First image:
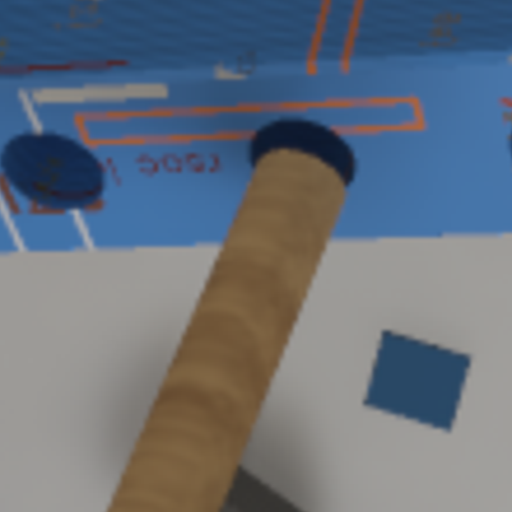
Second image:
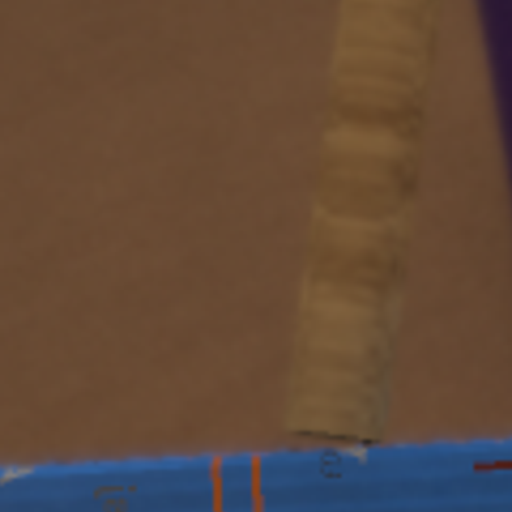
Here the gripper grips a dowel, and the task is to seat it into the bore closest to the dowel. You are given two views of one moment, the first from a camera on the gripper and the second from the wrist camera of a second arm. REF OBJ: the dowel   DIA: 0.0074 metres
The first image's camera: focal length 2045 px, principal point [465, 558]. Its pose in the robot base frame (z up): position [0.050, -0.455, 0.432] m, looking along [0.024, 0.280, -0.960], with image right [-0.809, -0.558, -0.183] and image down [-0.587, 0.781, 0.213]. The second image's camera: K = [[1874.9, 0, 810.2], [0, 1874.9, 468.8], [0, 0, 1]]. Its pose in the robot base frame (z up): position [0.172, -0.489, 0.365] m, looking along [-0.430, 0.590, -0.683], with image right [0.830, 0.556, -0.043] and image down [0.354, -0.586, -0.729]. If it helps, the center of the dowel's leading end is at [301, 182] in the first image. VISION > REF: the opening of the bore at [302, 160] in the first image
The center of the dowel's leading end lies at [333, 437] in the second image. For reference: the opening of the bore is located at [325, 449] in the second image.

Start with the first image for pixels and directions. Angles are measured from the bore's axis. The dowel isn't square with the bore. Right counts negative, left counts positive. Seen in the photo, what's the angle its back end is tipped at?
7°

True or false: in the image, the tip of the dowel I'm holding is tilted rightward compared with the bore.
True

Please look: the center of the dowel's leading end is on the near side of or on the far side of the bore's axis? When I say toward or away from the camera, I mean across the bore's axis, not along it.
Far side

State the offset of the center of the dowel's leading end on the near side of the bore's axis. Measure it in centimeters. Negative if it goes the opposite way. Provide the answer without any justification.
-0.15

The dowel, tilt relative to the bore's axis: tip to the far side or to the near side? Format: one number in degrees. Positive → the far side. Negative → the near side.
-9
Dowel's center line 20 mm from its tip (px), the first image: [216, 385]
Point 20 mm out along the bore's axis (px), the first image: [255, 350]
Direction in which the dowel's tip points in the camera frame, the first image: [0.28, -0.84, 0.46]
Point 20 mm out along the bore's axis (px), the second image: [308, 176]
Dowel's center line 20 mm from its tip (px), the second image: [369, 173]
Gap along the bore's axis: 0.09 cm
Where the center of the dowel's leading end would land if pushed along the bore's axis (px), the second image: [334, 448]
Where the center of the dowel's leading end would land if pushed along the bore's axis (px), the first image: [303, 174]

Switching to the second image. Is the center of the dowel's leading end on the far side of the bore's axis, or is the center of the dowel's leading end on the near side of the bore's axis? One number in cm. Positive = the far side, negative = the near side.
0.14

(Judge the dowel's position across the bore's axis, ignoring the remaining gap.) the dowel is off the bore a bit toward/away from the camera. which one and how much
away, 1.4 mm
